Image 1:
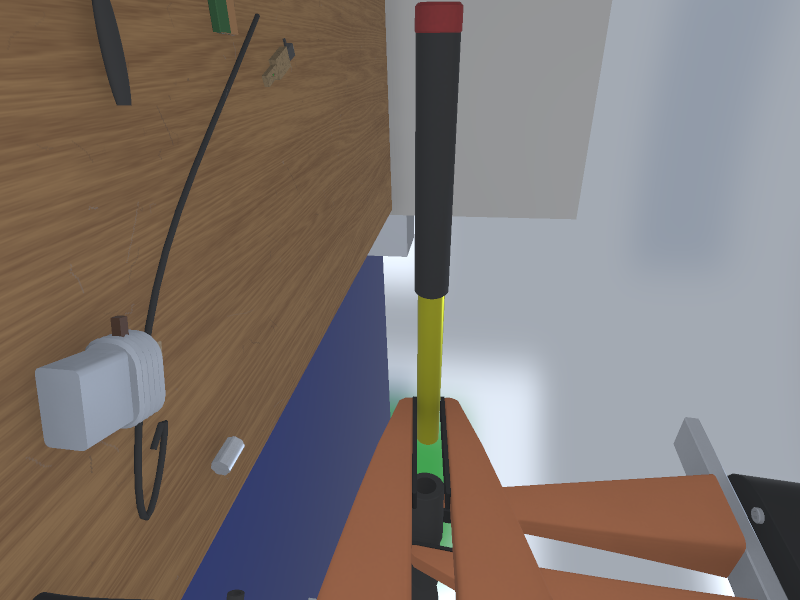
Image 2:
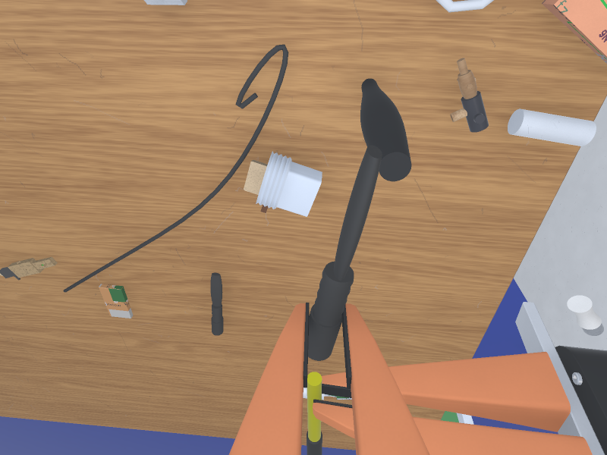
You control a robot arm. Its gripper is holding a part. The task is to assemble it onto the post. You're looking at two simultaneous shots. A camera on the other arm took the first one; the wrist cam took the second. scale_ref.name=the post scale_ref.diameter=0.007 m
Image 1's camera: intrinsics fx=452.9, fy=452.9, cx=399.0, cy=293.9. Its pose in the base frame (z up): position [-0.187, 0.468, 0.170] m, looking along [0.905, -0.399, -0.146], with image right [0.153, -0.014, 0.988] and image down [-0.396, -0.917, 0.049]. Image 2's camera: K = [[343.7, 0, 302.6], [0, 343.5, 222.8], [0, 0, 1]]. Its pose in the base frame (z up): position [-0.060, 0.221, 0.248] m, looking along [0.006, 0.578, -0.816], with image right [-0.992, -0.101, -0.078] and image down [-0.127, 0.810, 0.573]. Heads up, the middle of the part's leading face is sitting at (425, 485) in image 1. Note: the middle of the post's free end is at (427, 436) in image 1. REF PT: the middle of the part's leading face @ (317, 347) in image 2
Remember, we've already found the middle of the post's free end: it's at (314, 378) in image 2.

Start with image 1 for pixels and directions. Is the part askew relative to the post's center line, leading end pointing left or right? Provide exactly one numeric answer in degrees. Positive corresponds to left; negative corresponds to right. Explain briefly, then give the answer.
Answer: Leading end at (425, 485)
50 mm back along its center line: (424, 588)
If it were straight, that would be at (423, 566)
The difference has a component of 1.4 px right
At about 2.58 px/mm, that's 1.4 / 2.58 = 0.5 mm
Its tail end leans asin(0.5 / 50) = 1° that way, so its leading end points left
Final answer: +1
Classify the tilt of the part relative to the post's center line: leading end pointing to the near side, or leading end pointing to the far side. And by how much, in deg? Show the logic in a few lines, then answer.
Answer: Leading end at (425, 485)
50 mm back along its center line: (424, 588)
If it were straight, that would be at (423, 566)
The difference has a component of 23.0 px to the near side
At about 2.69 px/mm, that's 23.0 / 2.69 = 8.6 mm
Its tail end leans asin(8.6 / 50) = 10° that way, so its leading end points to the far side
Final answer: far side, 10°
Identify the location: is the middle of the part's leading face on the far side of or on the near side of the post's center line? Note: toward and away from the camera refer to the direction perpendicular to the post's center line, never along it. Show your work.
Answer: Image 1: leading end at (425, 485), post at (427, 436)
Image 2: leading end at (317, 347), post at (314, 378)
Let g be the gap along the axis, d the offset away from image 1's camera, and s the offset to the right in image 1
s ≈ -0.3 mm
In image 1 it looks 16.1 mm out along the axis: 0.67 g - 0.74 d = 16.1
In image 2 it looks 1.2 mm across the axis (right is positive): -0.99 d - 0.13 s = 1.2
Solving: g = 22.7 mm, d = -1.2 mm
Final answer: near side
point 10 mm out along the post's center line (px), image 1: (426, 457)
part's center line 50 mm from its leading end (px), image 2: (342, 260)
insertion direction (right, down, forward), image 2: [0.02, 0.83, 0.56]
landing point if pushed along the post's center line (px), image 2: (317, 378)
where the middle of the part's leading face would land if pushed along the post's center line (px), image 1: (426, 439)
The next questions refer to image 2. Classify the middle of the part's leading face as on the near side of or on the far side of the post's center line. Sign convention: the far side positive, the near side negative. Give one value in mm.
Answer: +0.2
